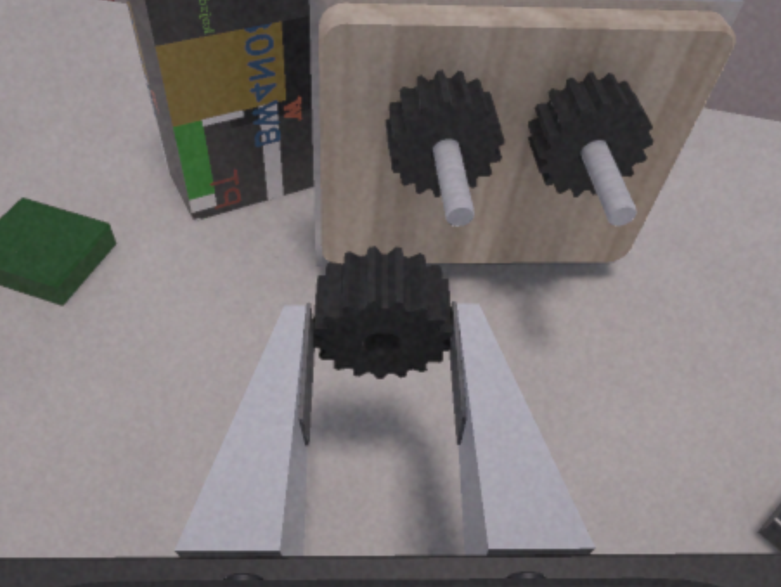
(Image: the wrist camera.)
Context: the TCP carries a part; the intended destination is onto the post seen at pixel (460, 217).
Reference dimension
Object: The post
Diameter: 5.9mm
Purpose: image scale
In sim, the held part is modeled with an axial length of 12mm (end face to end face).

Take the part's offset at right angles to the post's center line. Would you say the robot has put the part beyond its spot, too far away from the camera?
Yes
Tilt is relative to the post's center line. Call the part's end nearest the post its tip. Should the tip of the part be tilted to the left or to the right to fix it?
The tip should be tilted to the left.
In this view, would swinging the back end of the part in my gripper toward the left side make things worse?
Yes
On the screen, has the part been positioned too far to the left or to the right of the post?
It has been positioned too far to the left.
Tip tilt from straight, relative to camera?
3° toward the camera.
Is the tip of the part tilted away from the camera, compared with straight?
No
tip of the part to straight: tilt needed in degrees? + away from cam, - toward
+3°
